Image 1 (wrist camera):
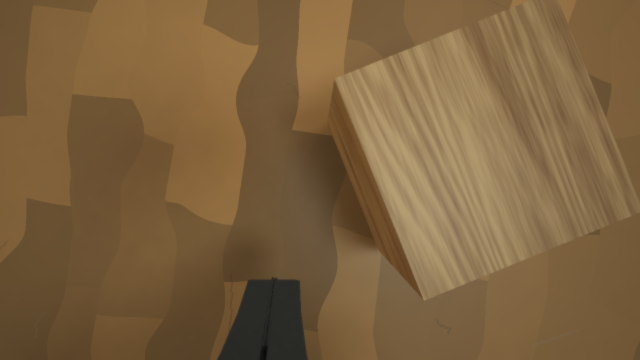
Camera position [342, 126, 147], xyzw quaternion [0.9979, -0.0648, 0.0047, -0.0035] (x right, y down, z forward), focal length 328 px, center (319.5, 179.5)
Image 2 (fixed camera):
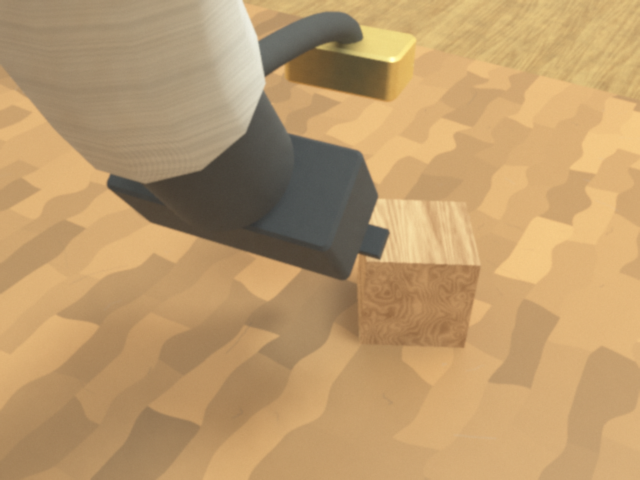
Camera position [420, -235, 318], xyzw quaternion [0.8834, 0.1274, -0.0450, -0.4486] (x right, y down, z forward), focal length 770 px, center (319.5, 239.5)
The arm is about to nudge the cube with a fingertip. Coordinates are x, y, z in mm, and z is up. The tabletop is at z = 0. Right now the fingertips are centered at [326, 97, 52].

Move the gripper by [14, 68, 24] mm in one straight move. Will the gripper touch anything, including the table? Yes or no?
No
